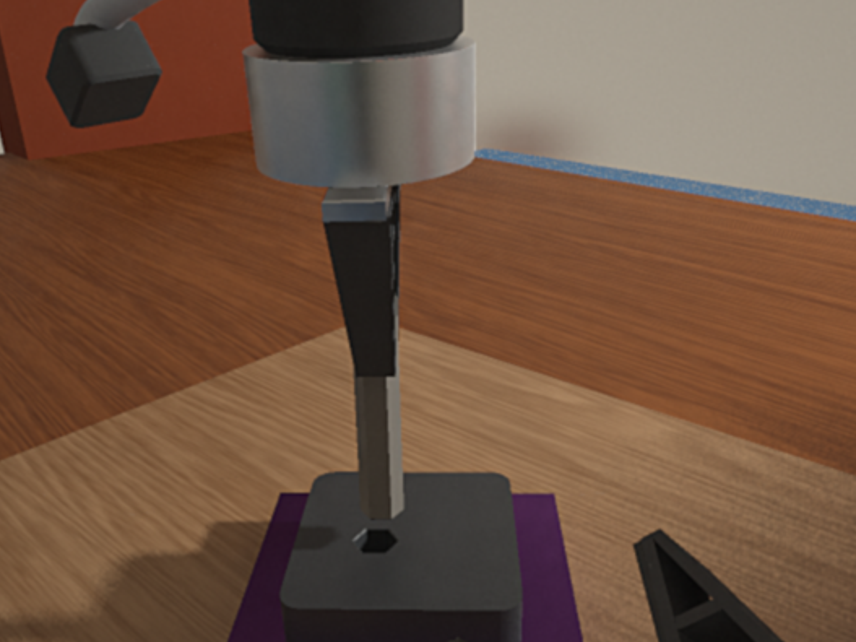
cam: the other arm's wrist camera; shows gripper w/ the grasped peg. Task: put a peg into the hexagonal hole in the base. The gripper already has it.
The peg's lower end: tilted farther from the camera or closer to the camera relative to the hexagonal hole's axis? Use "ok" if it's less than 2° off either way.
Closer
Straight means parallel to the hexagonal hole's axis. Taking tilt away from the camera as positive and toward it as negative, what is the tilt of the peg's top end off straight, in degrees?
+7°
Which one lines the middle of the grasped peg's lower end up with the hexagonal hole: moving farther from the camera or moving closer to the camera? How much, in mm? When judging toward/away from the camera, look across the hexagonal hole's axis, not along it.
Closer, 2.6 mm
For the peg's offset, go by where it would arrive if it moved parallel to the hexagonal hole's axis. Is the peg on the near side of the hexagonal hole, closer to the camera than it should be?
No
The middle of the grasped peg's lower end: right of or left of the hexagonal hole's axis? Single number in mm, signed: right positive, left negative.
3.0
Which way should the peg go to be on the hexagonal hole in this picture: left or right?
left
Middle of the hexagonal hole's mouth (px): [375, 540]
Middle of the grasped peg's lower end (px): [382, 511]
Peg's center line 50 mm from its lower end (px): [376, 385]
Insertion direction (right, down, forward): [0.03, 0.91, 0.42]
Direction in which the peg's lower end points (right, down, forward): [0.02, 0.95, 0.31]
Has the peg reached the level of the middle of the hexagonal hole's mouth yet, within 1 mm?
No
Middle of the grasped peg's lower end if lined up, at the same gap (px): [374, 516]
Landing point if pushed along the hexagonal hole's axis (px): [383, 535]
